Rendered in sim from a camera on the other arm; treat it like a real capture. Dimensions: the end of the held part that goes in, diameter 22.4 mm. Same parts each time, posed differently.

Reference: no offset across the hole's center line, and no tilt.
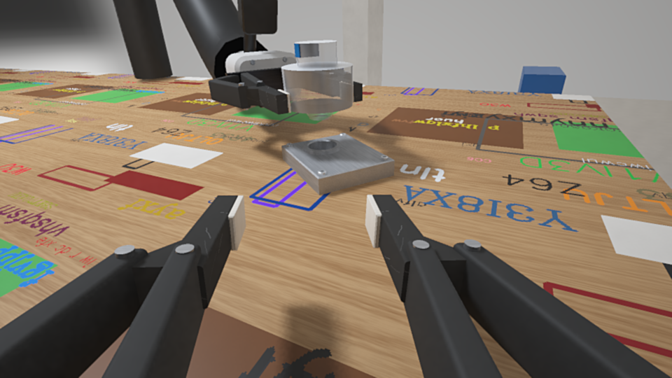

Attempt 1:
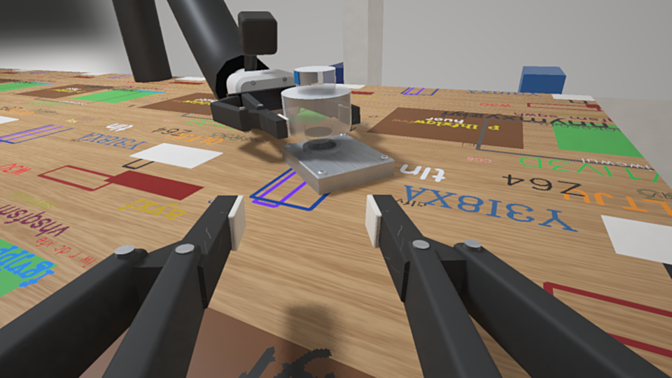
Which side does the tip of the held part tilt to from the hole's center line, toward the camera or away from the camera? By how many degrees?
1° away
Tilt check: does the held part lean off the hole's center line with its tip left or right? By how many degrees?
0°
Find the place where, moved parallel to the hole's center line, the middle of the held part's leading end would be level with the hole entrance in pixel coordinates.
[319, 145]
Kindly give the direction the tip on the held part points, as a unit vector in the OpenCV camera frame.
[0.03, 0.89, 0.46]

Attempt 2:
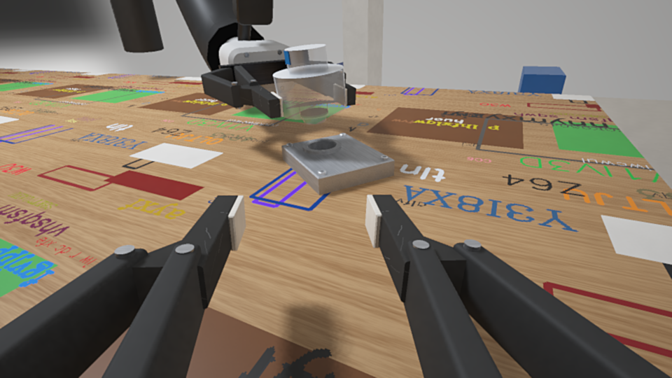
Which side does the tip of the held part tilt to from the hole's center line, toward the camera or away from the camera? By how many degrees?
2° away
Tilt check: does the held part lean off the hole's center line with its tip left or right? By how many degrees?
4° right
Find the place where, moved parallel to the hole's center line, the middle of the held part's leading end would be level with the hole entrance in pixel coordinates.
[316, 144]
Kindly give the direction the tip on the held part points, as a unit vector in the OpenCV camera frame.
[0.10, 0.87, 0.48]

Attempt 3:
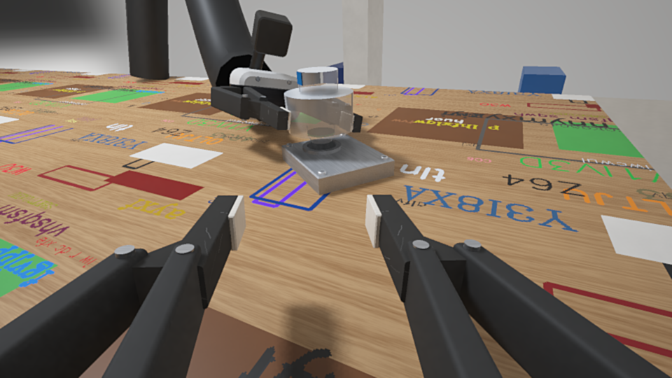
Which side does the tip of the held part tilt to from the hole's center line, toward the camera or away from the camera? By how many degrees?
0°
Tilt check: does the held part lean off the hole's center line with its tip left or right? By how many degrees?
0°
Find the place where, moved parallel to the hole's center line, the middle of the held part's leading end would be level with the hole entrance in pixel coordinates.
[321, 144]
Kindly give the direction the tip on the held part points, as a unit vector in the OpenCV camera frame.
[0.04, 0.89, 0.45]

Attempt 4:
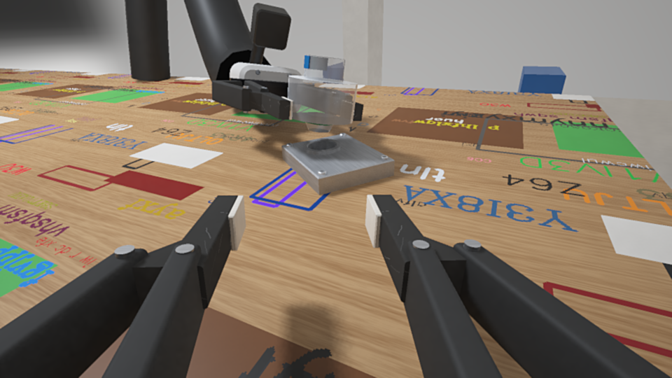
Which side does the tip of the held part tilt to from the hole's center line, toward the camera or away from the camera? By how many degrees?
6° toward
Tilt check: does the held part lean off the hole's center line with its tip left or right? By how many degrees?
9° left
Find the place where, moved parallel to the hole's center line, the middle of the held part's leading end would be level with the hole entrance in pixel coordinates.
[319, 145]
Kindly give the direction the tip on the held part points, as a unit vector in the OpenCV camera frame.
[-0.11, 0.93, 0.35]

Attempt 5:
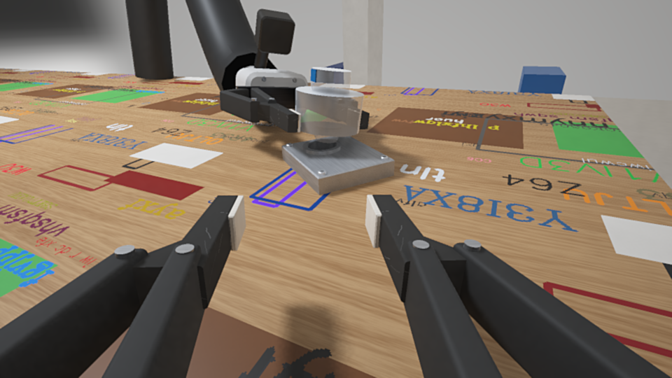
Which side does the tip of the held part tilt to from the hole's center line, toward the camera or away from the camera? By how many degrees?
3° toward
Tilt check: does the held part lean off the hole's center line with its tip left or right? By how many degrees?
7° left
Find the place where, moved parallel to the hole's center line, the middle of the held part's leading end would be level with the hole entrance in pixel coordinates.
[326, 143]
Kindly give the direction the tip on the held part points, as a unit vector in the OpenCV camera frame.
[-0.09, 0.91, 0.40]

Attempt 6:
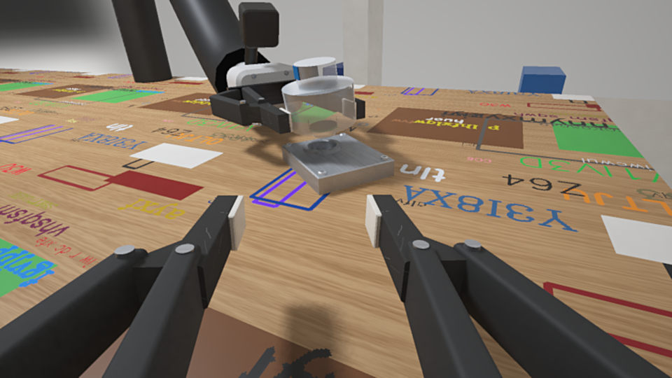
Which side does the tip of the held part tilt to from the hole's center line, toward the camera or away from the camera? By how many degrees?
4° away
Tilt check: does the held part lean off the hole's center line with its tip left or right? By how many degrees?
4° right
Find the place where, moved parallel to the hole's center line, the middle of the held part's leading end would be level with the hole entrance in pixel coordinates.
[325, 147]
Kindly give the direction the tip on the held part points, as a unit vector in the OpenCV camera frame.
[0.11, 0.85, 0.52]

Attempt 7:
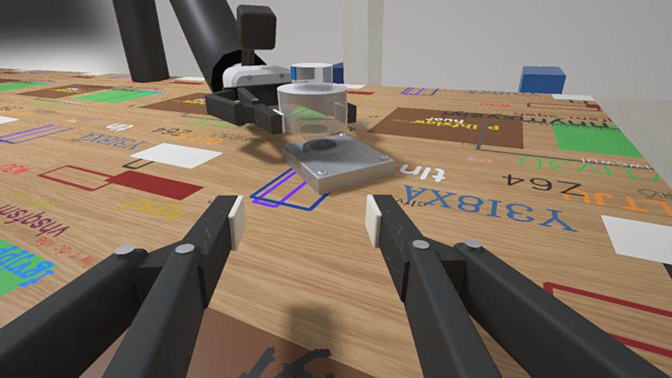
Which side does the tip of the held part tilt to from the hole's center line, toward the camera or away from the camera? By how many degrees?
1° toward
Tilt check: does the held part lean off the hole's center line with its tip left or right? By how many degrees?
2° left
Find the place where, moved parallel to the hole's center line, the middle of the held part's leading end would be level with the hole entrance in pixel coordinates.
[314, 146]
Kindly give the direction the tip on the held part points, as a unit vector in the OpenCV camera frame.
[0.00, 0.90, 0.44]
